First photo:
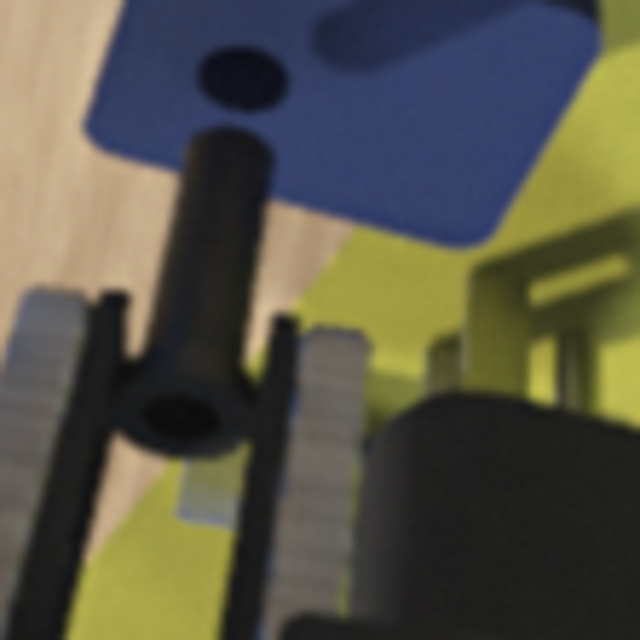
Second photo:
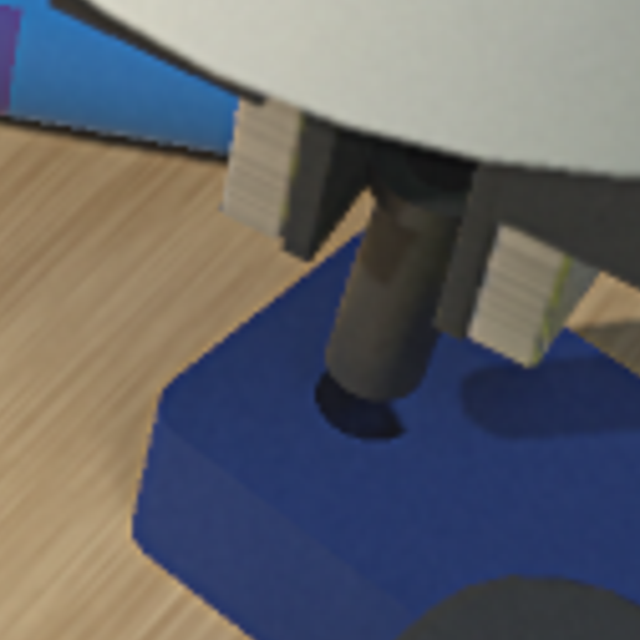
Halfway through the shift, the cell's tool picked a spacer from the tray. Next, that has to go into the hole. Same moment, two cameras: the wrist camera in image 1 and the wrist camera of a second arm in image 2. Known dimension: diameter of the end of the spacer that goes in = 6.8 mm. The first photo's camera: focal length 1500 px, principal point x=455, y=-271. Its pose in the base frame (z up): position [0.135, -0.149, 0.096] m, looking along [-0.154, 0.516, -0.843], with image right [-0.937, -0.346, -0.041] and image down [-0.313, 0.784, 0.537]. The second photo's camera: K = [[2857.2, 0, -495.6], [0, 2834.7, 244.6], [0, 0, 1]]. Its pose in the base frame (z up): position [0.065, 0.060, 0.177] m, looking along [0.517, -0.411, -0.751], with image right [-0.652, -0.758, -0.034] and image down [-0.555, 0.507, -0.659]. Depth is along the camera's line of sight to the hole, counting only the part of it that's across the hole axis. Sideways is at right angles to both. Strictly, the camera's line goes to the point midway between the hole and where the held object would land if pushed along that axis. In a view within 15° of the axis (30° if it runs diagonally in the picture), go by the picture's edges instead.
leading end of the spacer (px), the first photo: x=230, y=157
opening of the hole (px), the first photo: x=243, y=80
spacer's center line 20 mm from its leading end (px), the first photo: x=183, y=409
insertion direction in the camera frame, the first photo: [0.04, -0.54, 0.84]
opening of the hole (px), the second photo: x=367, y=400
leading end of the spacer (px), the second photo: x=374, y=362
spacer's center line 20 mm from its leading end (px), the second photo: x=442, y=169
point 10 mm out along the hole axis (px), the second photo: x=395, y=311
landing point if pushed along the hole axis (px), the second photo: x=358, y=415
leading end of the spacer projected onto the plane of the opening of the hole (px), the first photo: x=243, y=95
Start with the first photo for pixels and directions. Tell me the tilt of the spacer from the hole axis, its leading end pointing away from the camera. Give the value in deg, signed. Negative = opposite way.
0
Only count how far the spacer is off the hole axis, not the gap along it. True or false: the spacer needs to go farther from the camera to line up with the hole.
False
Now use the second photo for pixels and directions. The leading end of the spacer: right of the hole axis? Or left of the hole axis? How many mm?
0 mm
